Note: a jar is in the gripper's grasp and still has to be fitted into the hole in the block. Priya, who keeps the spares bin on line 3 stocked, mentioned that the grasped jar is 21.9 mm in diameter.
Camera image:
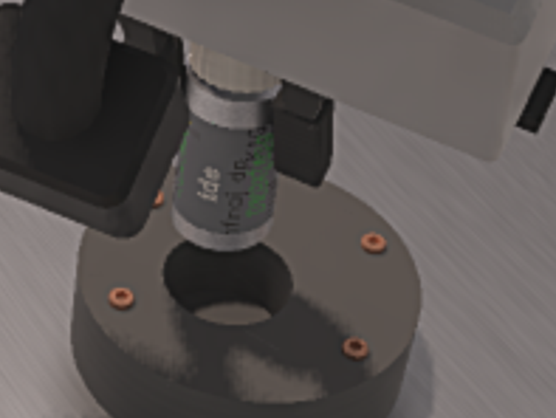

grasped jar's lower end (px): [220, 223]
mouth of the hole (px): [227, 277]
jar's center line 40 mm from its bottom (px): [238, 77]
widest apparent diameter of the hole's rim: 131 px
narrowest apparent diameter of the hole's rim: 90 px
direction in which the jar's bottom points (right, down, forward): [-0.03, 0.77, 0.64]
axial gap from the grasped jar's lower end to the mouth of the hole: 18.5 mm
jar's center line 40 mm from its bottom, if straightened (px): [243, 80]
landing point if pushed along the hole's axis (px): [211, 283]

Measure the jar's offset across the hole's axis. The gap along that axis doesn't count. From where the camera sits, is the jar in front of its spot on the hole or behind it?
in front

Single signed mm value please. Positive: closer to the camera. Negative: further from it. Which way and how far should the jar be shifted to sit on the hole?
-2.9

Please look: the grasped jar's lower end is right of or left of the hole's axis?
left

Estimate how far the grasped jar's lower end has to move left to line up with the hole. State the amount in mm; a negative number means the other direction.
-3.5
